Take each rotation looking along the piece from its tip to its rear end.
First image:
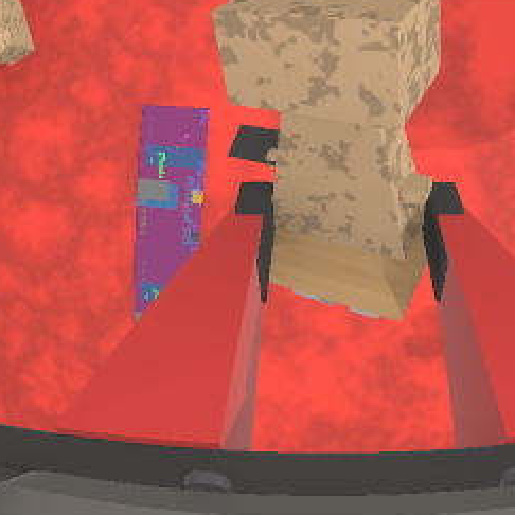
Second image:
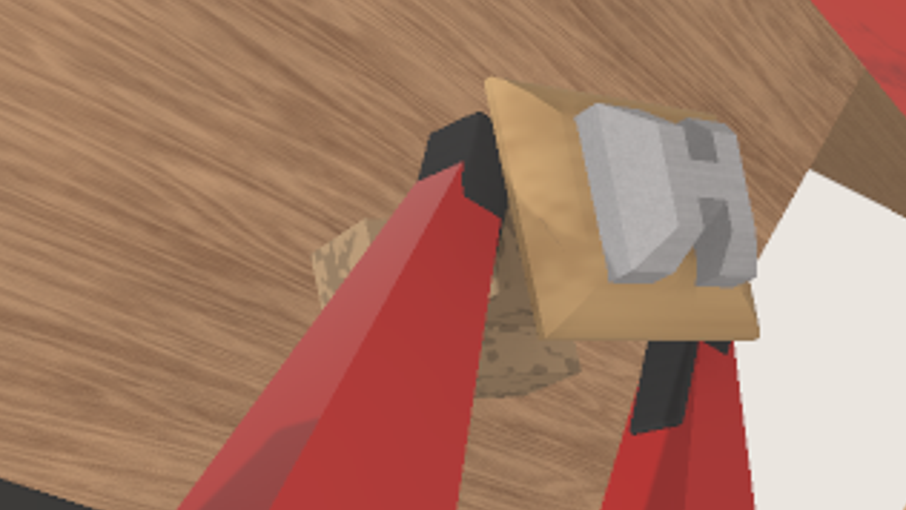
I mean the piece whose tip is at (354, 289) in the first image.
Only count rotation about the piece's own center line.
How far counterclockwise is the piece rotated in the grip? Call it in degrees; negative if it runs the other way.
25
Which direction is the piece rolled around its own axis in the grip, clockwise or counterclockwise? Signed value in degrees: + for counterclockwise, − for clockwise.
25
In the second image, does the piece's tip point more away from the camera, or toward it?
Toward
